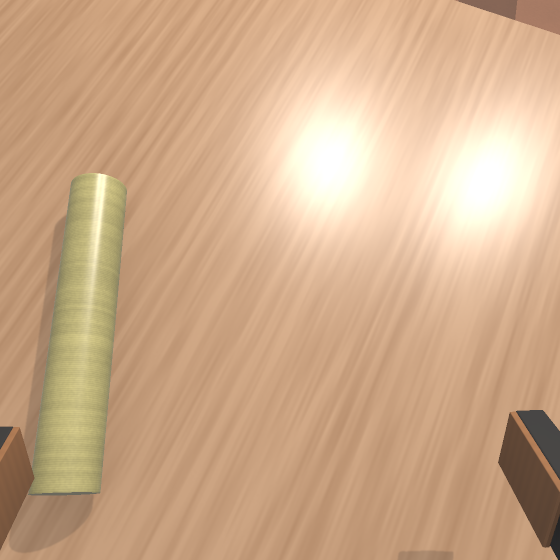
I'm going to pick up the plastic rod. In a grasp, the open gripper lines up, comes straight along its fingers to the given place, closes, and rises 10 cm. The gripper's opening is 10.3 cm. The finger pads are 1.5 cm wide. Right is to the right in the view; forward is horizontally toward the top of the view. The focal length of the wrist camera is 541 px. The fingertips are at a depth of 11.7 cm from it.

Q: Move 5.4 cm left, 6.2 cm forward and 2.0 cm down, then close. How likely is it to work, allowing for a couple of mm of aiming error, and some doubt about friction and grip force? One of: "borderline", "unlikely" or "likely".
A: likely
